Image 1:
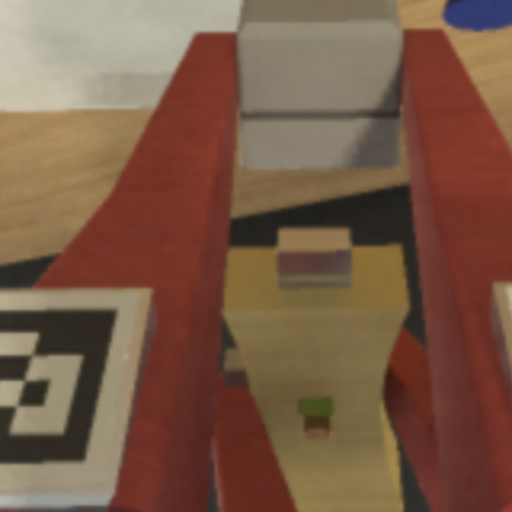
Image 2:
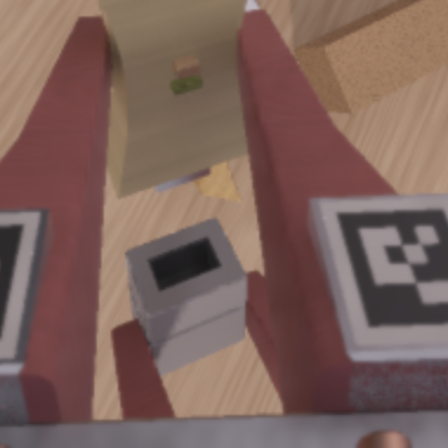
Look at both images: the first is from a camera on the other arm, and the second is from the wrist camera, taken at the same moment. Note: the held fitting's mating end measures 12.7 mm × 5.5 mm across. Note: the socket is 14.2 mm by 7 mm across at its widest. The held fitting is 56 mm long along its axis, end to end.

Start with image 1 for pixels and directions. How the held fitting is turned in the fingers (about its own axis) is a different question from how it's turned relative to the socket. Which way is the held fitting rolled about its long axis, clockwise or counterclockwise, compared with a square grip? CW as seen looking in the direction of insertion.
counterclockwise

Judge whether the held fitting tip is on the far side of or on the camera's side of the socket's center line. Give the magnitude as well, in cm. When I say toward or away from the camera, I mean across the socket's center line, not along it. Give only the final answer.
far side, 0.39 cm
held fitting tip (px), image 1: [314, 239]
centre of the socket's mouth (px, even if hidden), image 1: [320, 137]
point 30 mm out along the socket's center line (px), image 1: [323, 288]
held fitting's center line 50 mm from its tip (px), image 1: [317, 454]
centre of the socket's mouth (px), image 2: [184, 262]
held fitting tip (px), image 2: [179, 174]
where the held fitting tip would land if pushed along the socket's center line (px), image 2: [183, 246]
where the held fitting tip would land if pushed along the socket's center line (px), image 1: [312, 122]
